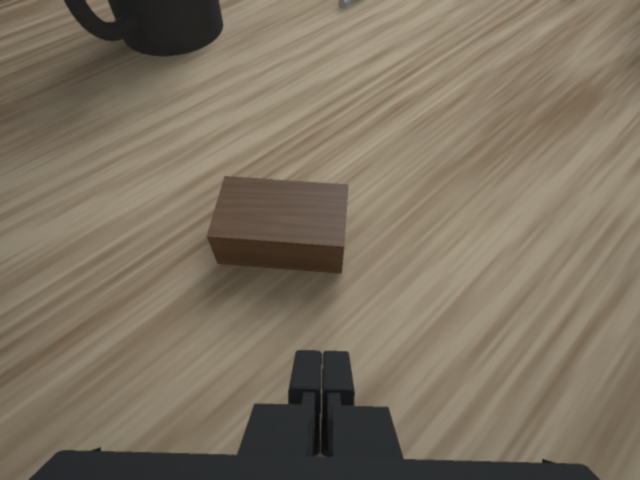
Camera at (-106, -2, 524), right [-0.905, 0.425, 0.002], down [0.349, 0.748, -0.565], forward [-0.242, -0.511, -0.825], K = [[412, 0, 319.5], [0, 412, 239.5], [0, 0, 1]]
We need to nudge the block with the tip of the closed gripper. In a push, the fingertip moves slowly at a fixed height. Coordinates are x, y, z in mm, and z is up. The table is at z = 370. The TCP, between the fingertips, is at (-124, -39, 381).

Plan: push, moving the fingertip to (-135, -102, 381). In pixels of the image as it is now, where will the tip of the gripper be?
(281, 230)

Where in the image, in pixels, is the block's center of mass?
(282, 224)

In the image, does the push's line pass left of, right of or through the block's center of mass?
Through it

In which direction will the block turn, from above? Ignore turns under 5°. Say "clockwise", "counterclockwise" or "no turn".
no turn

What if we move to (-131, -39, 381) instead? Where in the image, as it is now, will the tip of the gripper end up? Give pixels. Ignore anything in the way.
(340, 369)

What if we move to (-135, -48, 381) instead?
(337, 342)

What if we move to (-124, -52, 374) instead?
(305, 349)

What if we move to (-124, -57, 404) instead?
(297, 305)
